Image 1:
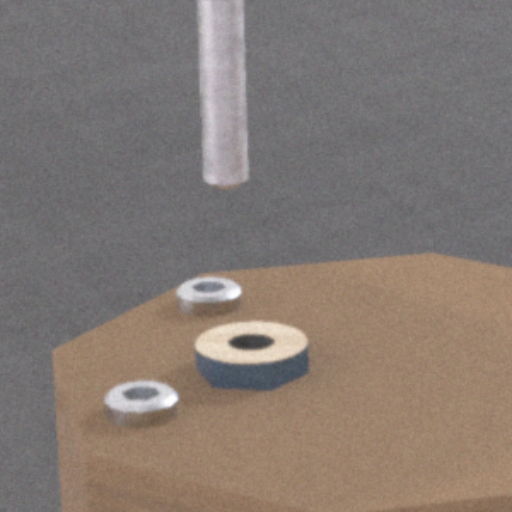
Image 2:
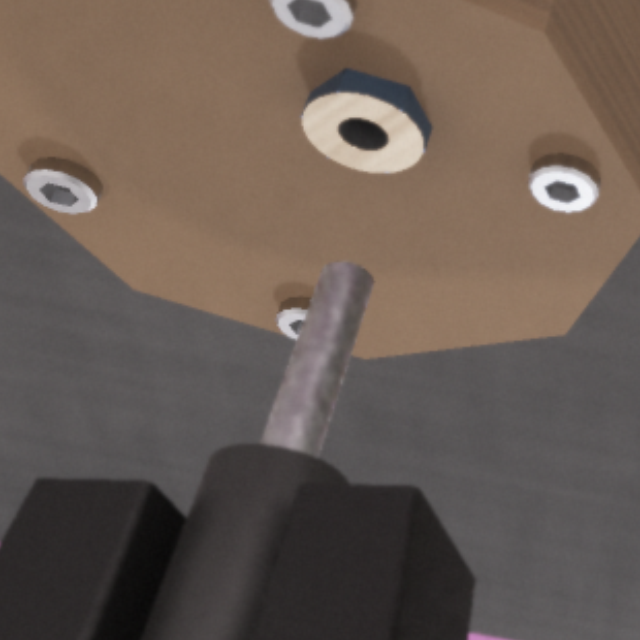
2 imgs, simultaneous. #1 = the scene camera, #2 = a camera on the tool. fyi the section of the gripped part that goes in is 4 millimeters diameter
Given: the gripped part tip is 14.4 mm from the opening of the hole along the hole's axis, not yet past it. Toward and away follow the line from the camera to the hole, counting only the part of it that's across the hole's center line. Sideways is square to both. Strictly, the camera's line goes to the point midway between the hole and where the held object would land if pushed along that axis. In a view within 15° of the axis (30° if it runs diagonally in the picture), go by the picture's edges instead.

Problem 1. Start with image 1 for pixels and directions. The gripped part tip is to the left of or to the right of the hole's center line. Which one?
Left
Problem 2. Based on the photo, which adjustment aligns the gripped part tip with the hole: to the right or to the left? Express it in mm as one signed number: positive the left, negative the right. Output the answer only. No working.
-1.8
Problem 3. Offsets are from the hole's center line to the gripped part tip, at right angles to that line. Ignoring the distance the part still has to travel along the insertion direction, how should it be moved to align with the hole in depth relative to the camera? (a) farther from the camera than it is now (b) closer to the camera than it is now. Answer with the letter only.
b
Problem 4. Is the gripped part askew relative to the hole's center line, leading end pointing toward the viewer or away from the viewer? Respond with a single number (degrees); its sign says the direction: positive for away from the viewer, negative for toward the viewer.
0
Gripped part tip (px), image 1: (226, 184)
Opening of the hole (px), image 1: (251, 342)
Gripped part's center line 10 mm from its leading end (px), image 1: (222, 75)
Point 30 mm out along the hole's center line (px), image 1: (242, 18)
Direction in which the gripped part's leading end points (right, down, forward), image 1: [-0.01, 0.94, 0.35]
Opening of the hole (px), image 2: (363, 134)
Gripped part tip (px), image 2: (350, 271)
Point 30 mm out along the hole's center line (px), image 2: (252, 447)
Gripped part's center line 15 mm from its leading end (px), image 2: (293, 439)
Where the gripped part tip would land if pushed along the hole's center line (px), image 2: (395, 134)
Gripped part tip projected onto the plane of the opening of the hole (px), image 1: (230, 334)
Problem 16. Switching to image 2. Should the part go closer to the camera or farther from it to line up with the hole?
Farther
